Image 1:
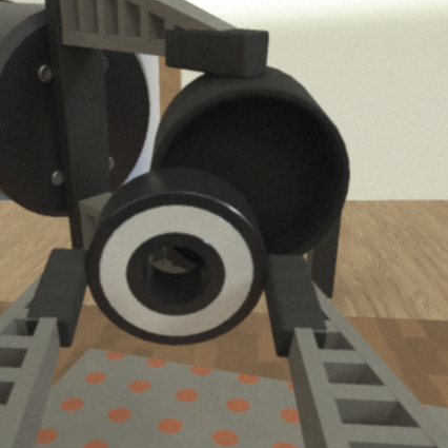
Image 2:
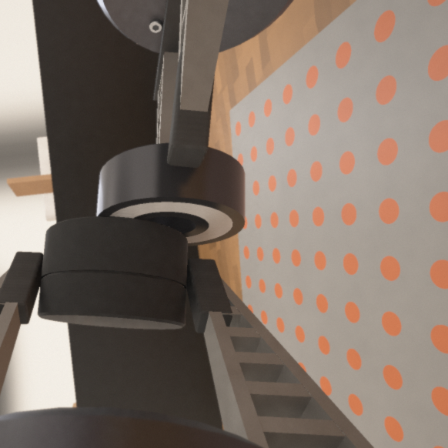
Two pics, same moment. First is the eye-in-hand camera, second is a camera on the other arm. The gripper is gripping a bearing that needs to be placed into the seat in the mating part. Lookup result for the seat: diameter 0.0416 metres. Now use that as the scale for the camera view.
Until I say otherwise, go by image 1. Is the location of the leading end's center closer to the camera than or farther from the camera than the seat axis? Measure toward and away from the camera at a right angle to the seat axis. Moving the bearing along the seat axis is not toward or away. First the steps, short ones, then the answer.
Image 1: leading end at (175, 246), seat at (246, 191)
Image 2: leading end at (167, 226), seat at (116, 240)
Let g be the gap along the axis, d the offset away from image 1's camera, and s the offset to the right in image 1
s ≈ -17.8 mm
In image 1 it looks 8.5 mm out along the axis: 0.4 g + 0.9 d + 0.16 s = 8.5
In image 2 it looks 4.9 mm out along the axis: 0.96 g - 0.03 d - 0.28 s = 4.9
Solving: g = 0.3 mm, d = 12.5 mm
=> Farther
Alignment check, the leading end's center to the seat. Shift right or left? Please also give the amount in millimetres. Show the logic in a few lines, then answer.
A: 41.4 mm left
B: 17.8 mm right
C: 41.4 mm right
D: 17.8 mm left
Leading end at (175, 246), seat at (246, 191)
Gap along the axis ≈ 0.3 mm
Pushed straight in, it lands at (175, 246)
Its miss has a component of 74.8 px left
Scale that way ≈ 4.2 px/mm
Offset = 74.8 / 4.2 = 17.8 mm
=> B
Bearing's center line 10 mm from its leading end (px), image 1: (175, 267)
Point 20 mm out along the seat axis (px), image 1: (256, 231)
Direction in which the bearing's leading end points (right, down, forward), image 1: [0.08, -0.56, 0.83]
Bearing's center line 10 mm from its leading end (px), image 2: (169, 193)
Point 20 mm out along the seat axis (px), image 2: (120, 183)
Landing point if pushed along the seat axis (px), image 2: (167, 227)
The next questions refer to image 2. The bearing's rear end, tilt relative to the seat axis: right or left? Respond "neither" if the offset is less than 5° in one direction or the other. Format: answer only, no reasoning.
neither
